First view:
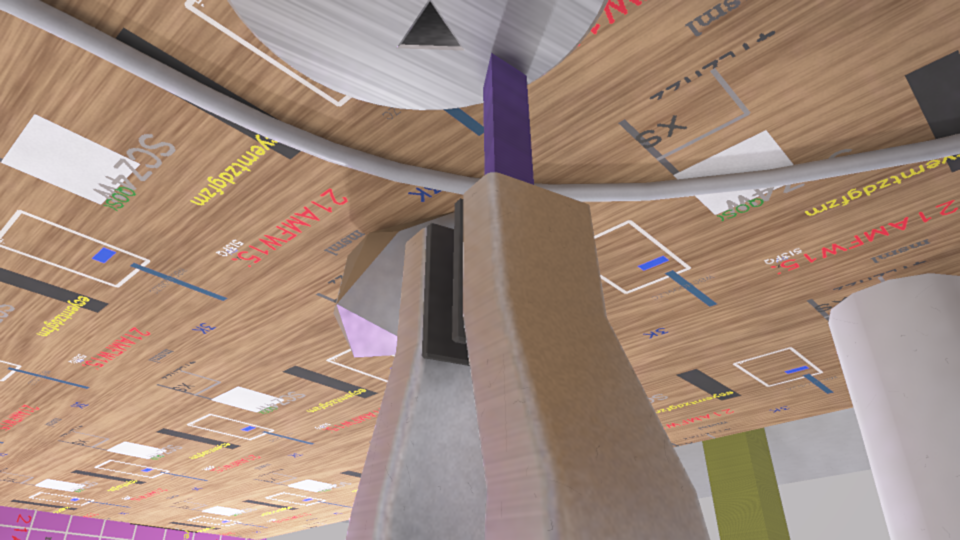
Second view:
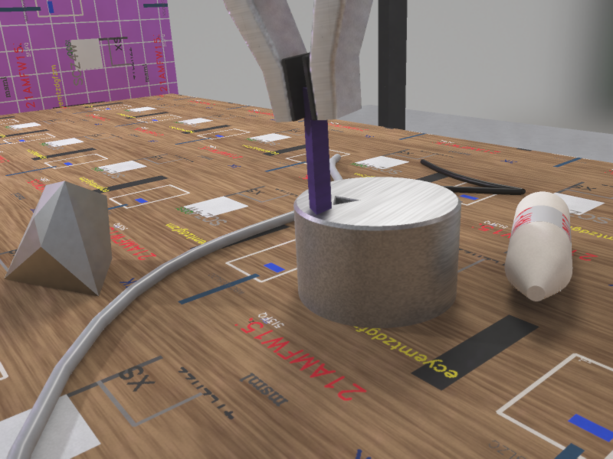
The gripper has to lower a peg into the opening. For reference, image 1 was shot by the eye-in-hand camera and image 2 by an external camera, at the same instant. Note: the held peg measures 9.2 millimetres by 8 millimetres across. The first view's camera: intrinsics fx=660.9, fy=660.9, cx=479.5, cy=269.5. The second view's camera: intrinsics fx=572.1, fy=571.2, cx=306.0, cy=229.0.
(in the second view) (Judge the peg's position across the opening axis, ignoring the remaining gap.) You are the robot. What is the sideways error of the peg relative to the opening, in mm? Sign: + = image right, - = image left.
-9.7 mm
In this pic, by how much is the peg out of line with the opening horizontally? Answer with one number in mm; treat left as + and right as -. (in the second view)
+9.7 mm
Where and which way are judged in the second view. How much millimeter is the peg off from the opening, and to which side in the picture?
9.7 mm to the left
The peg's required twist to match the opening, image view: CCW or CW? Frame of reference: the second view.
CW
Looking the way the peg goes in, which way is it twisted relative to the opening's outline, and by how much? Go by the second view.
Counterclockwise, 23°
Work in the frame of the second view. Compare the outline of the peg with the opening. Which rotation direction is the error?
Counterclockwise
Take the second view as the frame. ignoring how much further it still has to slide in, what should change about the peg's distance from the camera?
make it farther
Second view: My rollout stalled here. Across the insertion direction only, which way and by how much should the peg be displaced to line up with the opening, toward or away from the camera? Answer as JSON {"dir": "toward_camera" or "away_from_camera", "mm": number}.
{"dir": "away_from_camera", "mm": 12.8}
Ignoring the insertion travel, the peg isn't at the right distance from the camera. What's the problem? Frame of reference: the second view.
It's too close to the camera.
